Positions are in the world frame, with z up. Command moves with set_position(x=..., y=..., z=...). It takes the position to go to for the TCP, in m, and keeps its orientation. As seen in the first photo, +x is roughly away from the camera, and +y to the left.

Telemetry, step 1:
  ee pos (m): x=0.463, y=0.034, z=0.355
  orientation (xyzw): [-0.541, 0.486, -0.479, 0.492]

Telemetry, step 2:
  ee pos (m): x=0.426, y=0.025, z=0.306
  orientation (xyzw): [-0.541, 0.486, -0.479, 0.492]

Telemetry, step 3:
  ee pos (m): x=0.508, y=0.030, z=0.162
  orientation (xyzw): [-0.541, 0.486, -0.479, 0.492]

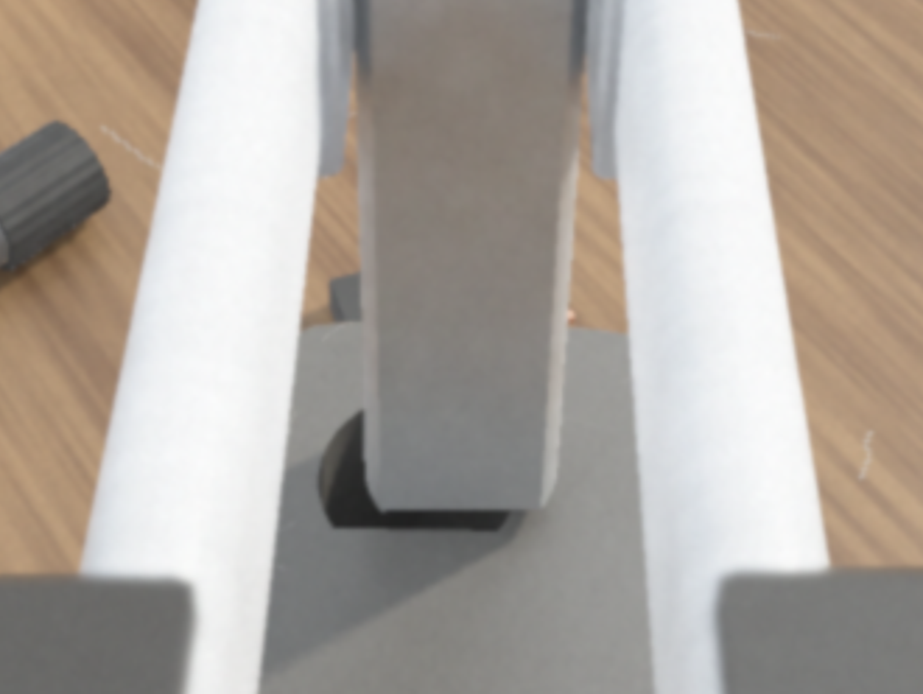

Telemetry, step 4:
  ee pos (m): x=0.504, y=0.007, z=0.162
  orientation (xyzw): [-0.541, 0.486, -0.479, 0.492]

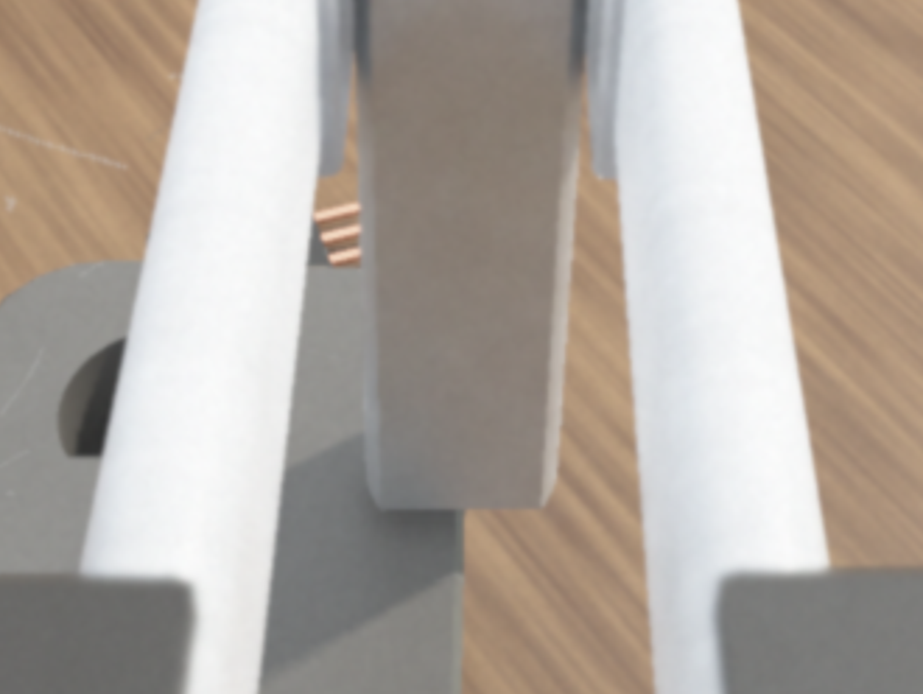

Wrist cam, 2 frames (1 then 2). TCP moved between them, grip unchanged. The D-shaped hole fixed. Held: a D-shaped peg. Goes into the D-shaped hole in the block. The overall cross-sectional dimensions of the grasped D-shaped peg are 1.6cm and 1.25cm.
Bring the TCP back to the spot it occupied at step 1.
set_position(x=0.463, y=0.034, z=0.355)
